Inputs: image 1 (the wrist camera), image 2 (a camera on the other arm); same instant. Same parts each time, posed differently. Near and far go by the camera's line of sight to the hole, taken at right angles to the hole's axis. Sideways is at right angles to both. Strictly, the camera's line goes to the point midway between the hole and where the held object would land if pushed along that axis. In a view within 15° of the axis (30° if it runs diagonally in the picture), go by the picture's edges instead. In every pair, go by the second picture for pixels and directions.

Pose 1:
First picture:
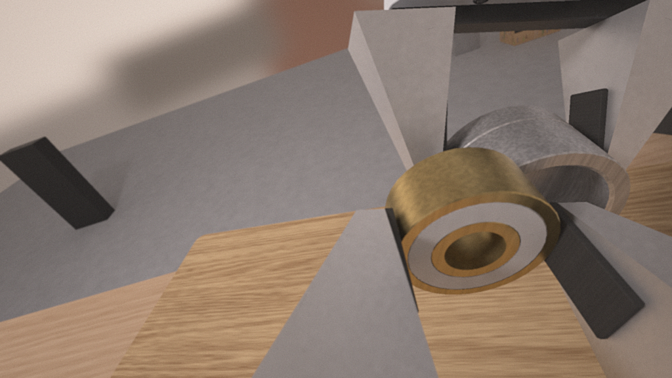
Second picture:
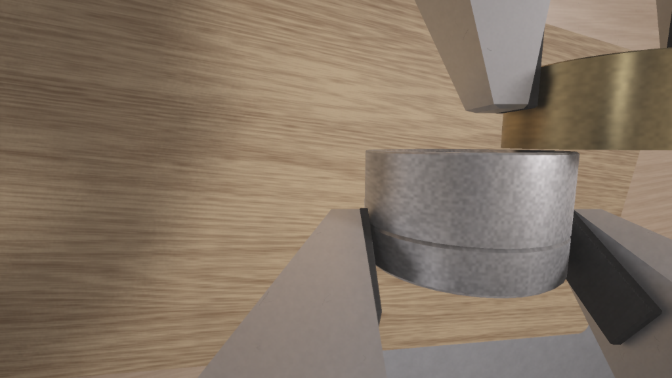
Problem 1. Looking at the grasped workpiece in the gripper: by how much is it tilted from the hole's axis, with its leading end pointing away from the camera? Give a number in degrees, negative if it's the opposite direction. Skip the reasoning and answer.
0
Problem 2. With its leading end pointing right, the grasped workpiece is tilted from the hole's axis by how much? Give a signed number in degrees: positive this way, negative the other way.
0
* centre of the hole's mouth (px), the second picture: (459, 150)
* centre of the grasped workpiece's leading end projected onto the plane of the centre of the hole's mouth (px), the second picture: (593, 151)

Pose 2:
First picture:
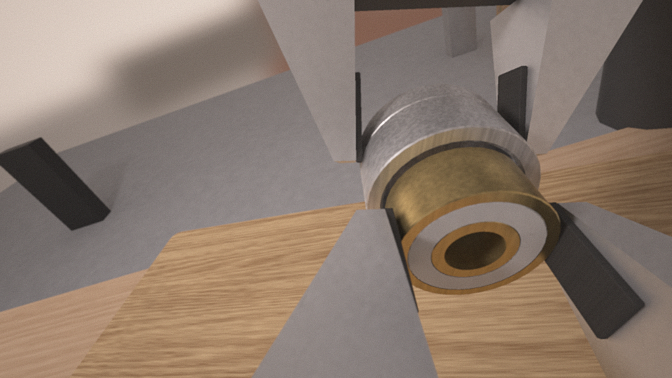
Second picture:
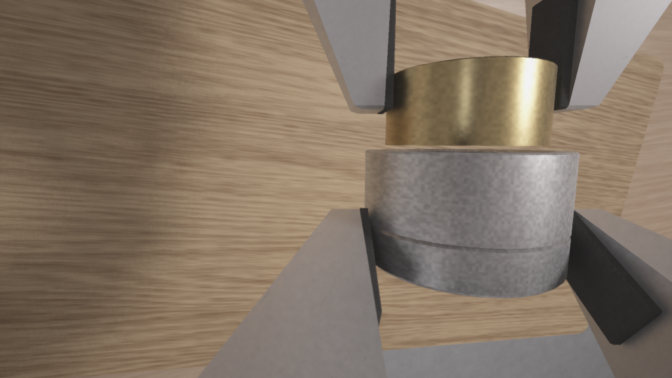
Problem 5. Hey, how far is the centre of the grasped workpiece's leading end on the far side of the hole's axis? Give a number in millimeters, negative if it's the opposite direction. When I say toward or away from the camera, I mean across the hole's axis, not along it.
-0.2
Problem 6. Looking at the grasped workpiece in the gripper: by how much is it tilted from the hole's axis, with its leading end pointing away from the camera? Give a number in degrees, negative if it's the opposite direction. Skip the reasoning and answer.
0
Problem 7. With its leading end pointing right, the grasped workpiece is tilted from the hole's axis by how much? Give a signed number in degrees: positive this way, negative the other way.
0
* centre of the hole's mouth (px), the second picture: (459, 150)
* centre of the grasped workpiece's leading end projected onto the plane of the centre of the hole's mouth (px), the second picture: (459, 150)

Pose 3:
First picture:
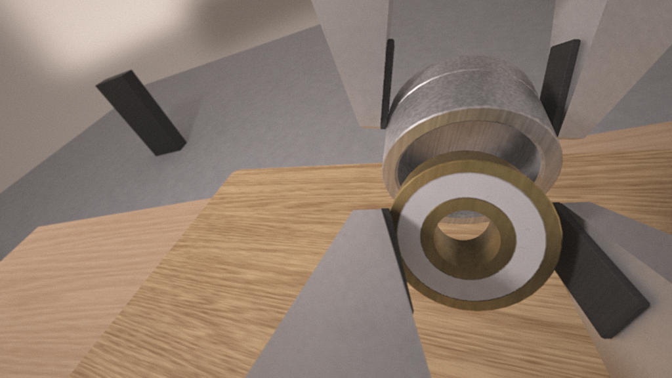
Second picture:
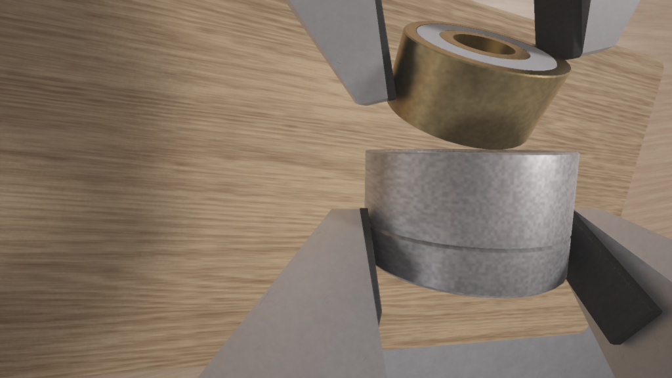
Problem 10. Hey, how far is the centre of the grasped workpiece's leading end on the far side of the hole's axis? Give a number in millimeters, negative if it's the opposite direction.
5.2
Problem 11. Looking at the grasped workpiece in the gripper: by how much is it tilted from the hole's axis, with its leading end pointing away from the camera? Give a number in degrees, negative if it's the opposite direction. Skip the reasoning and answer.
28
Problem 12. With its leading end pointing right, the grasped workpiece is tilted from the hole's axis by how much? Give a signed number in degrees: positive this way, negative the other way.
-19
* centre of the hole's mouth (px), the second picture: (459, 150)
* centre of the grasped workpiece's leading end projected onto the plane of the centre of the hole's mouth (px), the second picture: (453, 149)
